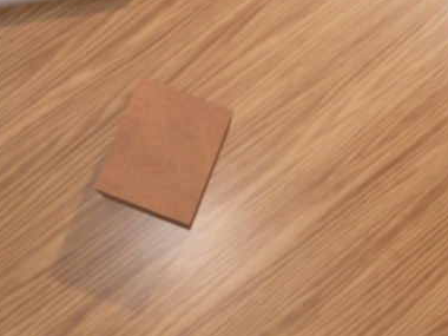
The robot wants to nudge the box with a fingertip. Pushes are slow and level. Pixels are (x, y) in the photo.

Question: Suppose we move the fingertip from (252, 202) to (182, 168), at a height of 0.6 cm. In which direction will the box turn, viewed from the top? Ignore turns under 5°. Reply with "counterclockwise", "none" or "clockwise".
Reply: none
